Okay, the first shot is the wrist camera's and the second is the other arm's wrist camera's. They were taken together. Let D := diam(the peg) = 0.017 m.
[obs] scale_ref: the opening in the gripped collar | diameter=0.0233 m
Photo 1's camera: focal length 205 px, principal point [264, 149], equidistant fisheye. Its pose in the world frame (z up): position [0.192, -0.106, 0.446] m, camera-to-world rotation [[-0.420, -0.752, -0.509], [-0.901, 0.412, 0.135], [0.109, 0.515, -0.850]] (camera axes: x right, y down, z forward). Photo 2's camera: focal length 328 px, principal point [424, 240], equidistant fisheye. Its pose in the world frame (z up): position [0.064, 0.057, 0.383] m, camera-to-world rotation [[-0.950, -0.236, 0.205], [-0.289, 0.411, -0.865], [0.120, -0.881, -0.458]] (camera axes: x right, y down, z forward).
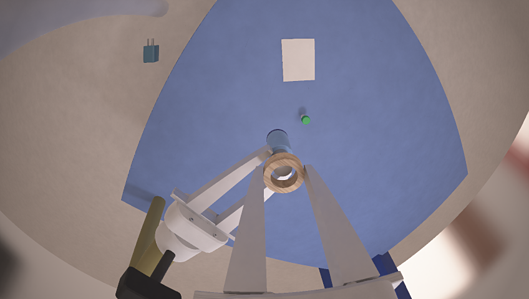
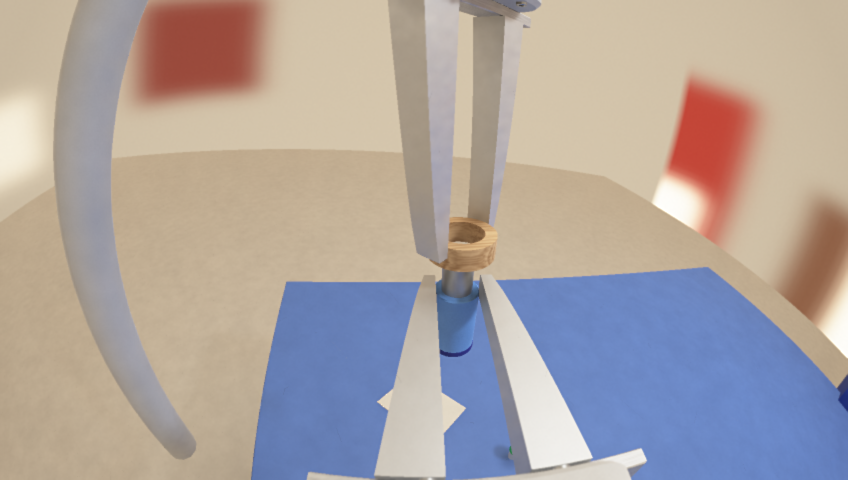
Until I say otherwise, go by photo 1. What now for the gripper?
It's lined up and straight, so slide it straight on.
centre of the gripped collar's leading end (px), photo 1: [282, 169]
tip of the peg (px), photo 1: [282, 168]
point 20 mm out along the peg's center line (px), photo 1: [285, 181]
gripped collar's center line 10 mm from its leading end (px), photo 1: [284, 175]
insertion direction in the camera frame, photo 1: [-0.02, -0.45, 0.89]
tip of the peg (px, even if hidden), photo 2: [459, 252]
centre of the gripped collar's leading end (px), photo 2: [460, 252]
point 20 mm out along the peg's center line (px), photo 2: [461, 216]
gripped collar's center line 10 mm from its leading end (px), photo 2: [461, 235]
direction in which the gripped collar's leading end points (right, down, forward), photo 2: [-0.01, 0.88, 0.48]
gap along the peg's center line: 0.3 mm
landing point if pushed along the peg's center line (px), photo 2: [460, 253]
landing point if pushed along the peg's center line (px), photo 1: [282, 169]
